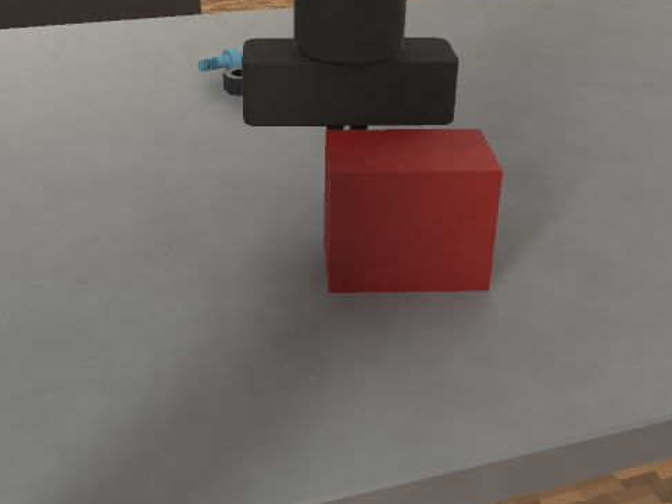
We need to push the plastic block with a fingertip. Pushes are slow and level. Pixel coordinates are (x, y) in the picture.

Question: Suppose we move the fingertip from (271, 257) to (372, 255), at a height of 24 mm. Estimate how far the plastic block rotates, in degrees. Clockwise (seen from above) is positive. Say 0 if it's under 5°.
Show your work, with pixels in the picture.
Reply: In the picture, it goes mostly right.
The center of mass is at (405, 209). Projected to the push's height, it's at (404, 231).
The push's line passes below the center of mass.
Pushing right, below the center of mass, turns it counterclockwise.
Answer: -19
